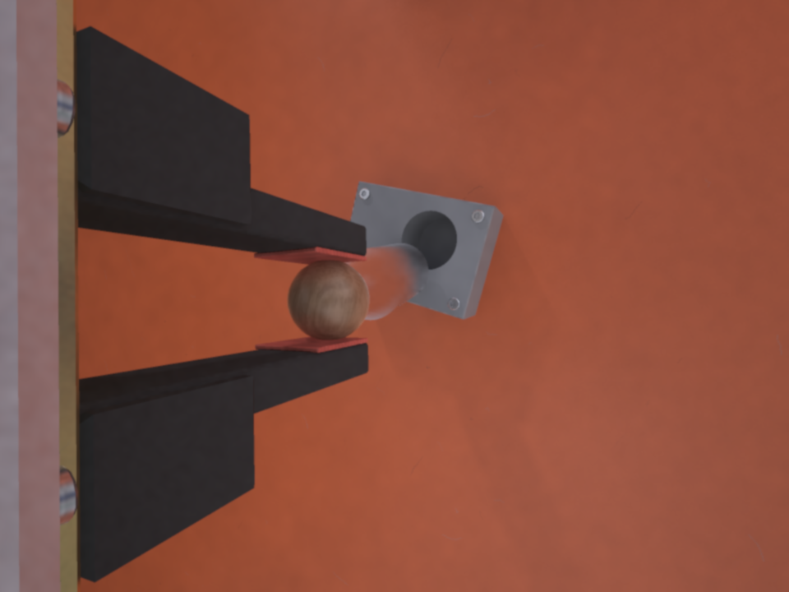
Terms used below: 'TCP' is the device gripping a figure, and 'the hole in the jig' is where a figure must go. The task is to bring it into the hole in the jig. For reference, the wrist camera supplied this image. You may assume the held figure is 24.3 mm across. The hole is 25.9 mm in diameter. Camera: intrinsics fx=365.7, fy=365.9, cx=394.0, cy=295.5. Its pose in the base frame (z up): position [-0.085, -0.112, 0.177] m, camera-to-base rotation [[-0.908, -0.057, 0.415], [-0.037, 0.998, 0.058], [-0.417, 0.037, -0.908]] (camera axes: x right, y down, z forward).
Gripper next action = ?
Tilt the figure's rear end 7° toward the top of the picture and 7° away from the viewer, pivoting on its leading end. Shift the figure 15.1 mm toward the top of the picture and 7.4 mm toward the viewer. Then push it straight in.
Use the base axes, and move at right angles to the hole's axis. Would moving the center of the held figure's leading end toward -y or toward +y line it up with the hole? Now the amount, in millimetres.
13.9 mm -y
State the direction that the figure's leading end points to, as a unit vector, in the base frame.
[0.11, -0.14, -0.98]
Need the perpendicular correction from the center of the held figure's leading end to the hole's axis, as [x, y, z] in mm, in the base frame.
[-9.5, -13.9, 0.0]
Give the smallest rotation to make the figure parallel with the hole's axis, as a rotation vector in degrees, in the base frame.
[8, 6, 0]
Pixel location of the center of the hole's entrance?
x=428, y=240
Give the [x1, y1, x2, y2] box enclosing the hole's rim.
[401, 210, 456, 269]
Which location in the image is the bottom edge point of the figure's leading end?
x=398, y=296
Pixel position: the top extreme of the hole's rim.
x=433, y=210
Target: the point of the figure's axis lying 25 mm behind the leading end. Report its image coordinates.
x=381, y=279
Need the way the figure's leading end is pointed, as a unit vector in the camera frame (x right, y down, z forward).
[0.32, -0.18, 0.93]
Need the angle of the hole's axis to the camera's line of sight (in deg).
20
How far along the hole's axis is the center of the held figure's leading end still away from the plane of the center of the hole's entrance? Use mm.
6.1 mm
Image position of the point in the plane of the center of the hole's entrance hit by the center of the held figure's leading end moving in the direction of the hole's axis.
x=407, y=271
